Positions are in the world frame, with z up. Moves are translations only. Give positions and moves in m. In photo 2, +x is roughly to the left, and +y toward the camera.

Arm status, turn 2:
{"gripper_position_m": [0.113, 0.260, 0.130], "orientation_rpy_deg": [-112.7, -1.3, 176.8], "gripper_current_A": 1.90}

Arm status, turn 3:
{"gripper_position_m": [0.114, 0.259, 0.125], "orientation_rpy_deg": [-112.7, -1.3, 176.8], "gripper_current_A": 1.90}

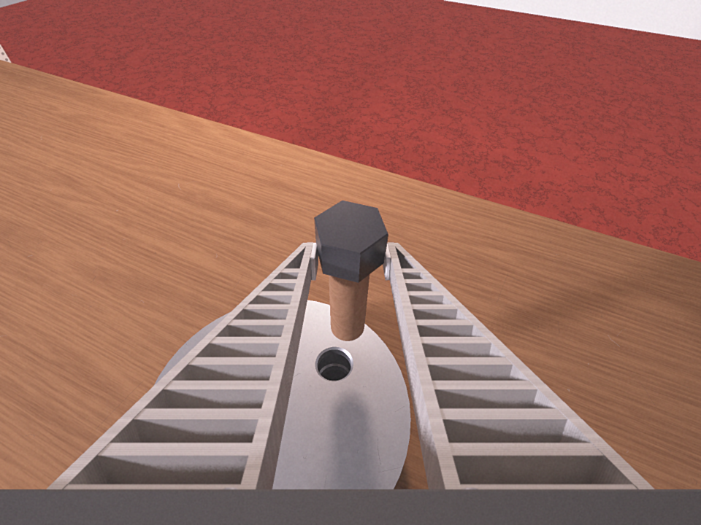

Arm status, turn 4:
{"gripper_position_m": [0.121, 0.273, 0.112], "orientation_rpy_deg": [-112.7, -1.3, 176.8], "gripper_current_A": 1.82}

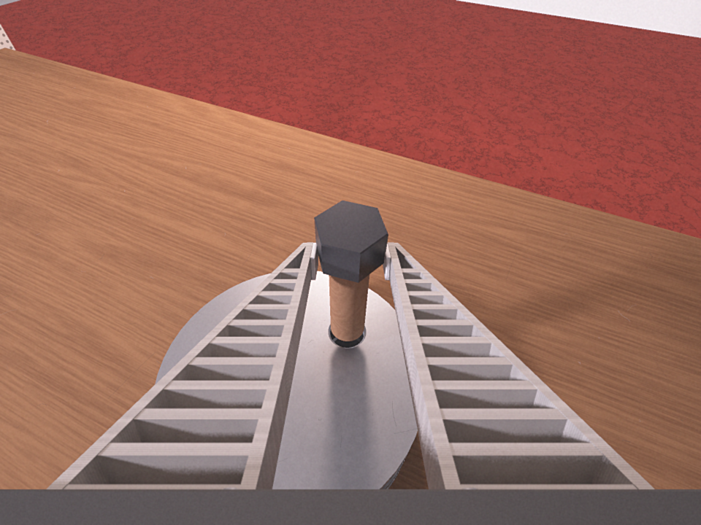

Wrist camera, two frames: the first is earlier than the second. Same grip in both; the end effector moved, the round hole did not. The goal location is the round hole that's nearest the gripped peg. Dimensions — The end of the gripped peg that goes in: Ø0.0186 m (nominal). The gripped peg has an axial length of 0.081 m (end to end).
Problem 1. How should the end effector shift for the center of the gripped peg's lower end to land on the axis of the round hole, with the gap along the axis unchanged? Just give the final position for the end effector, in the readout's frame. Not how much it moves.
[0.121, 0.271, 0.112]
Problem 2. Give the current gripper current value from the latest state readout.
1.82 A
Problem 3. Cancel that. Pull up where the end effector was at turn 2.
[0.113, 0.260, 0.130]
